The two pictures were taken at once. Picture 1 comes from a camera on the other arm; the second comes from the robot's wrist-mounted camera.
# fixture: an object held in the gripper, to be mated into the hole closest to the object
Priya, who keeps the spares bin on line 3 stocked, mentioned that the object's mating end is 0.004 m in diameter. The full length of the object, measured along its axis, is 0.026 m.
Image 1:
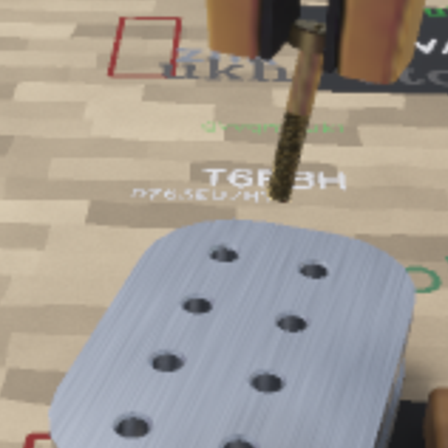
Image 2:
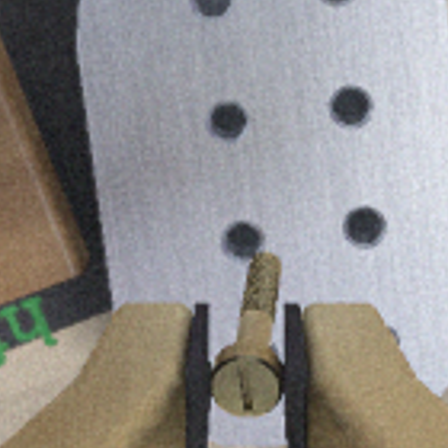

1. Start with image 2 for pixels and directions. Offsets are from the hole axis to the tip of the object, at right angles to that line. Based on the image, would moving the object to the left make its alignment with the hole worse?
No
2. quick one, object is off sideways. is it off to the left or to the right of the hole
to the right
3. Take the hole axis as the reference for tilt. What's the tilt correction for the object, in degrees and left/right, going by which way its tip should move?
5° left
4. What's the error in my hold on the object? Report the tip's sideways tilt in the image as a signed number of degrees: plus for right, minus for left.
5°
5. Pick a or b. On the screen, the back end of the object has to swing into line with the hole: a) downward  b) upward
b
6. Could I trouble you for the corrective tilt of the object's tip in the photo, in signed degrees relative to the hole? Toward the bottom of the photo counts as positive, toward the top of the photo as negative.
+14°
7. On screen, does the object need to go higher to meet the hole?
No
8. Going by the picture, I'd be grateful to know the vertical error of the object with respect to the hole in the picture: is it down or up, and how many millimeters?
Up, 3 mm
